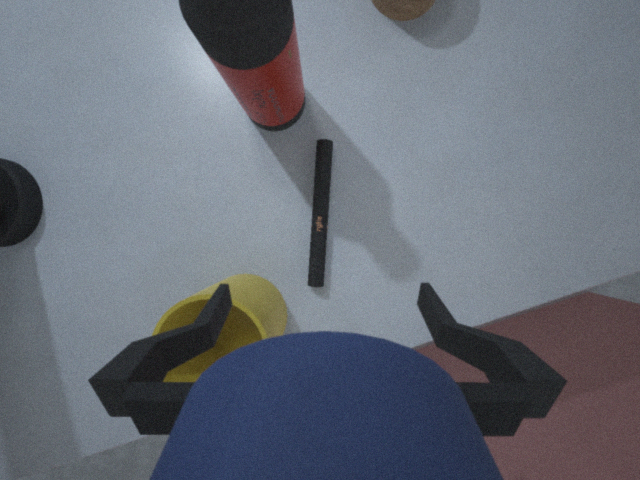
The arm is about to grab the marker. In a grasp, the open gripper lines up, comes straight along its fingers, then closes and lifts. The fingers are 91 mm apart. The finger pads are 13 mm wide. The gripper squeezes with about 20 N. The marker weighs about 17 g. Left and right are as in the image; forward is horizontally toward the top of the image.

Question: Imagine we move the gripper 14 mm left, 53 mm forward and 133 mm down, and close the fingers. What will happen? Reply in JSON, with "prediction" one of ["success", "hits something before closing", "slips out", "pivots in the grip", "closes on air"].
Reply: {"prediction": "success"}
